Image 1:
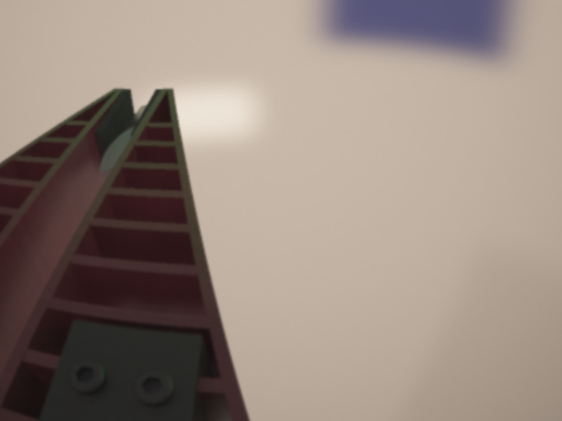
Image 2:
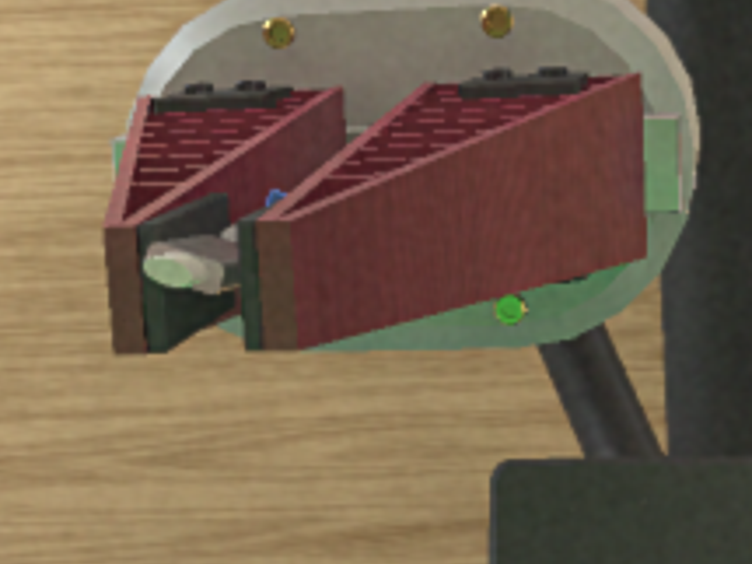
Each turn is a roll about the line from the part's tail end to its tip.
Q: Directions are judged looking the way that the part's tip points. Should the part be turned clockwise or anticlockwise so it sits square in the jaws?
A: clockwise
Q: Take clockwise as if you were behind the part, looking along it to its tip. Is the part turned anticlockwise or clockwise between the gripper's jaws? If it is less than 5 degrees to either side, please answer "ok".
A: anticlockwise
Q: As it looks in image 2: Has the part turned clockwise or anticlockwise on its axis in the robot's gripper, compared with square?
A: clockwise
